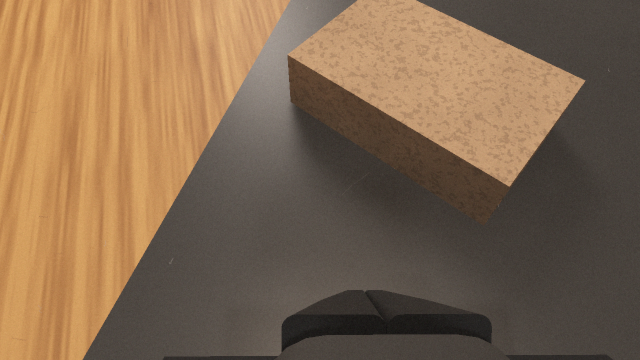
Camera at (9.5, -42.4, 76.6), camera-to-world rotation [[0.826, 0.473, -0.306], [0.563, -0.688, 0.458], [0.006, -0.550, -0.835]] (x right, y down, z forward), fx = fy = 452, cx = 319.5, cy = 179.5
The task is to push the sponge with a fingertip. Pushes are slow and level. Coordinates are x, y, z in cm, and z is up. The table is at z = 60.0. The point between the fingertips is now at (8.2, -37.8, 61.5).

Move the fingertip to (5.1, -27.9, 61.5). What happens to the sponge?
It slides along with almost no turn.

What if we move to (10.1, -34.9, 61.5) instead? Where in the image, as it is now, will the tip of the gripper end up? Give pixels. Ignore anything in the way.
(452, 276)
